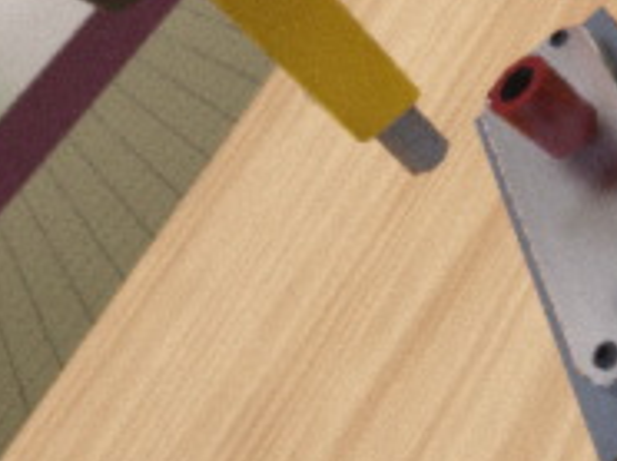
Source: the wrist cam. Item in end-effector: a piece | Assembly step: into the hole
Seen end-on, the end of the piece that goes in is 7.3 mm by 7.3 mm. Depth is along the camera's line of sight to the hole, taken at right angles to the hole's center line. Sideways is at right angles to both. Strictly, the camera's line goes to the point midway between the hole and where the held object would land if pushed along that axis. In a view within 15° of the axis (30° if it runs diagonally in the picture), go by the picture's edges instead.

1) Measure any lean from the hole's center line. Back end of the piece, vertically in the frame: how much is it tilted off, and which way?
8.5°, up
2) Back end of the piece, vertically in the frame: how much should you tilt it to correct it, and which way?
8.5°, down
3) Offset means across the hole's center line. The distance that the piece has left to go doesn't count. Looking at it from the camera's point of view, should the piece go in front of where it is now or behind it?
behind
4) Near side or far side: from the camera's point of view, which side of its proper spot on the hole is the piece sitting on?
Near side
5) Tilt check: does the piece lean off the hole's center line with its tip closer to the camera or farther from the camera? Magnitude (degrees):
8.9° farther
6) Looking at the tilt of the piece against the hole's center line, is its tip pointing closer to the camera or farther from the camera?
farther
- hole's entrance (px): (516,83)
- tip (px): (428,155)
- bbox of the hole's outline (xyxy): [499, 65, 534, 102]
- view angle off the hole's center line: 61.2°
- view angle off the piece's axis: 53.3°
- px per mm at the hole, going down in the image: 5.8
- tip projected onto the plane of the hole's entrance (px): (481,195)
